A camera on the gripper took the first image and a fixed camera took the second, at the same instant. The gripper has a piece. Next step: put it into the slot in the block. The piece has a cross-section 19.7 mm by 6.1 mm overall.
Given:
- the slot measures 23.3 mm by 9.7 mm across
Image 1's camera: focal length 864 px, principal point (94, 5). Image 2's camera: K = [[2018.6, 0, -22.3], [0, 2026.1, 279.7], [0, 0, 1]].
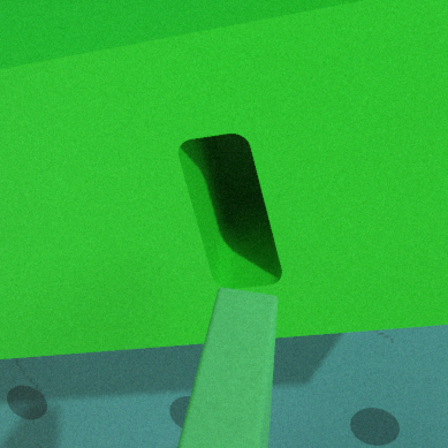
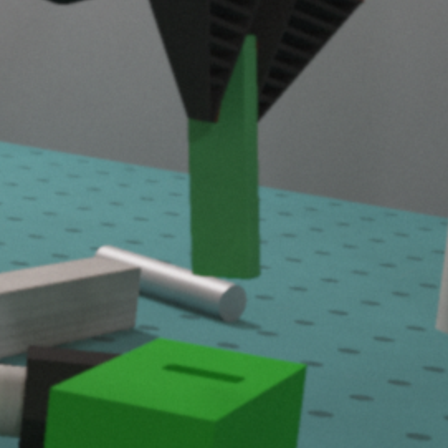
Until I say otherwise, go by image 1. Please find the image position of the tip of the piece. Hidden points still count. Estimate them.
(243, 374)
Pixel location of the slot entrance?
(230, 213)
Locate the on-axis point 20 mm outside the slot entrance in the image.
(216, 309)
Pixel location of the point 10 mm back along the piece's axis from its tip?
(232, 437)
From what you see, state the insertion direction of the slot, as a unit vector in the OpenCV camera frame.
[0.23, -0.32, 0.92]
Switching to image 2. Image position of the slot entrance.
(203, 373)
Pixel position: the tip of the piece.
(226, 277)
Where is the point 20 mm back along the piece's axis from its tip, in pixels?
(224, 206)
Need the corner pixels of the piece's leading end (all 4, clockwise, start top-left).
(193, 276), (203, 274), (258, 277), (249, 279)
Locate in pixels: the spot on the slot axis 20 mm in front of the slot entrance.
(211, 304)
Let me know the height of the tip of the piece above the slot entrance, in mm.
28
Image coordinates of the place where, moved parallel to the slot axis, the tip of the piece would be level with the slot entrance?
(214, 373)
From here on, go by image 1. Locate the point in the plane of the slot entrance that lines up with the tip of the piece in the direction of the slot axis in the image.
(257, 226)
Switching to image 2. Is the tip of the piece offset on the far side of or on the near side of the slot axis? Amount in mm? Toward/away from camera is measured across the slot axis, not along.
2 mm to the far side
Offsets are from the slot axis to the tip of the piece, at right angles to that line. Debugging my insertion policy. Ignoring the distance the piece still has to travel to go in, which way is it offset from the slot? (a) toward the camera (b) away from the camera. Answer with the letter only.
b
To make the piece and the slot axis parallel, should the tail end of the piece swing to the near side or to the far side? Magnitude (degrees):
2.6° to the near side
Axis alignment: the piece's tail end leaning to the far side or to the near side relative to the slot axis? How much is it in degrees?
2.6° to the far side
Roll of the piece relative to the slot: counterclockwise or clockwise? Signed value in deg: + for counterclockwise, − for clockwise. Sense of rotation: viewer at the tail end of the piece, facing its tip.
-15.4
